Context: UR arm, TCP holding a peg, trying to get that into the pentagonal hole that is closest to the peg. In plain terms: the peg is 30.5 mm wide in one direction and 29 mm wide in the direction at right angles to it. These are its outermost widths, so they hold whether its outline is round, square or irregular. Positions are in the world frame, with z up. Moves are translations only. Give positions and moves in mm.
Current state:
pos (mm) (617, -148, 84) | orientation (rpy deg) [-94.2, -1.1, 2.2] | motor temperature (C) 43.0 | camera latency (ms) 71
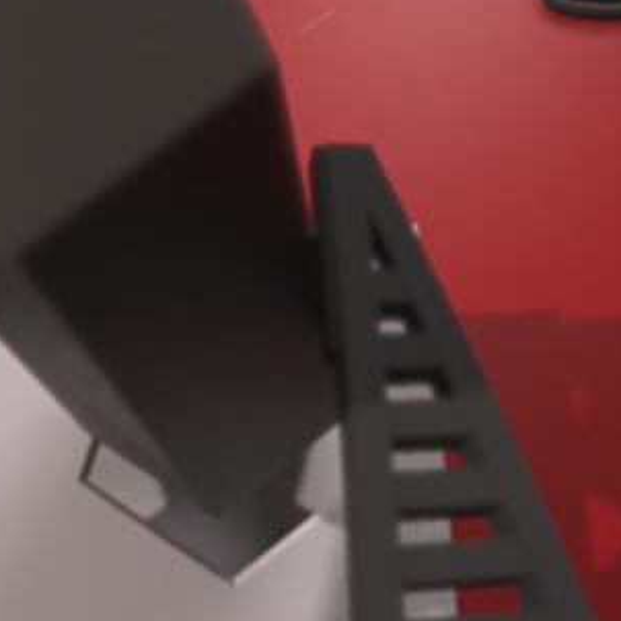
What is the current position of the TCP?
(617, -148, 84)
